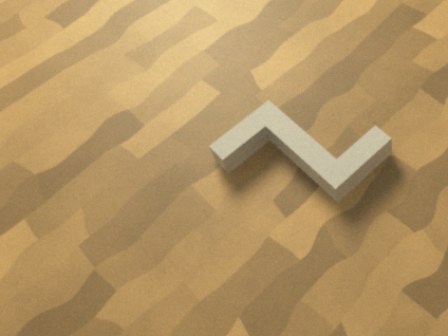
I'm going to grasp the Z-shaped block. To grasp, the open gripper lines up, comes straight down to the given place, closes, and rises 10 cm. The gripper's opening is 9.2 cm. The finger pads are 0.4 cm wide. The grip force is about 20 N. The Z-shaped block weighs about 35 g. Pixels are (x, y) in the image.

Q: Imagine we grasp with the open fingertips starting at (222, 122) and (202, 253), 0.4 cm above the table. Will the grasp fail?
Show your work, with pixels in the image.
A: Way in: clear.
The fingers overlap it by 1.4 cm from their tips.
They only catch its edge, so the first finger pushes it aside.
Answer: Yes.
